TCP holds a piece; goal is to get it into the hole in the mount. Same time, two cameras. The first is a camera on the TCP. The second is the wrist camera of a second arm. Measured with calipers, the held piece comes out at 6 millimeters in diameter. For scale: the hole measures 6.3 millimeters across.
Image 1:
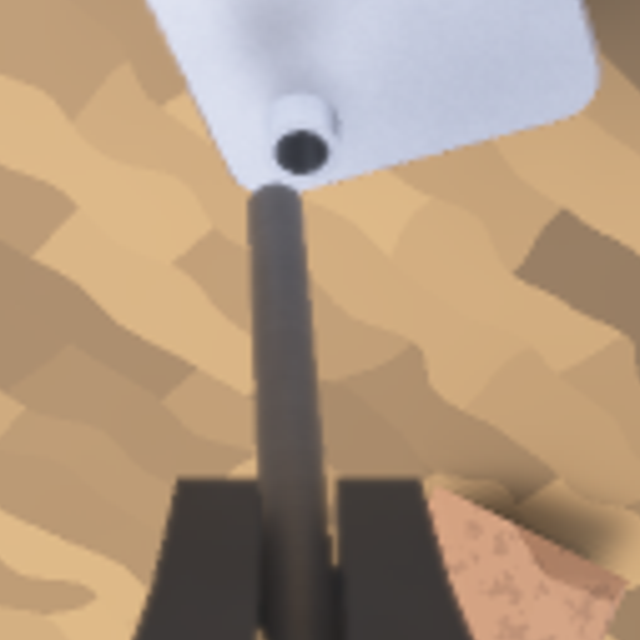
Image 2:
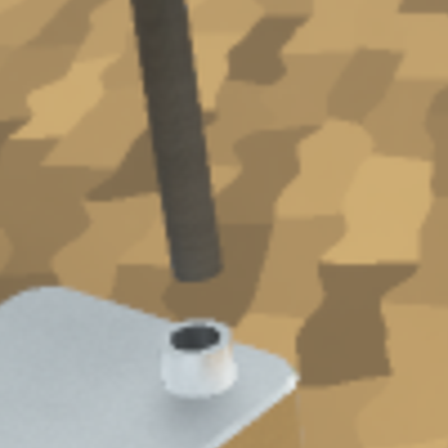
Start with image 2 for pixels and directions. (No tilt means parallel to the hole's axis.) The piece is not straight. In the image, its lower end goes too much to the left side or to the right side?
right

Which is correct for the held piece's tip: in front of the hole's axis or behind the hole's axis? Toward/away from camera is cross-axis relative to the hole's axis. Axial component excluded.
In front
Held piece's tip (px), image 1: x=274, y=206
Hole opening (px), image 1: x=301, y=152
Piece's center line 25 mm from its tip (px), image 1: x=284, y=354
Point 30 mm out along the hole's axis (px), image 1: x=307, y=327
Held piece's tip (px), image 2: x=197, y=269
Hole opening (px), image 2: x=194, y=338
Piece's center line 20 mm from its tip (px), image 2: x=174, y=112
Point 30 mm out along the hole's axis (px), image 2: x=174, y=108
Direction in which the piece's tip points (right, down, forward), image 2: [0.07, 0.82, 0.57]
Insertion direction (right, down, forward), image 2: [0.01, 0.83, 0.56]
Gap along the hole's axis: 11 mm
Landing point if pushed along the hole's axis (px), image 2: x=205, y=349
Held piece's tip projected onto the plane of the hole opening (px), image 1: x=274, y=149
